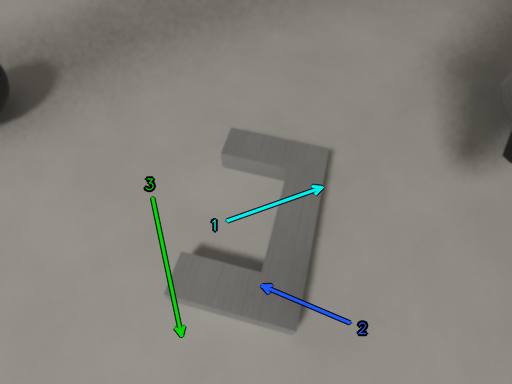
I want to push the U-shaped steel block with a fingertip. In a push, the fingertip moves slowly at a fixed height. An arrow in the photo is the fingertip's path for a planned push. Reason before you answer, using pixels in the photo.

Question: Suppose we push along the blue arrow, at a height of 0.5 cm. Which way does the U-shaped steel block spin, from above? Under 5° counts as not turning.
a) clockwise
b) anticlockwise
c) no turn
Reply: Center of mass: (269, 219)
Path: (349, 322) to (262, 285)
Looking along the push, its line passes 3.5 cm left of the center of mass.
Pushing on the left turns it clockwise.
Answer: a
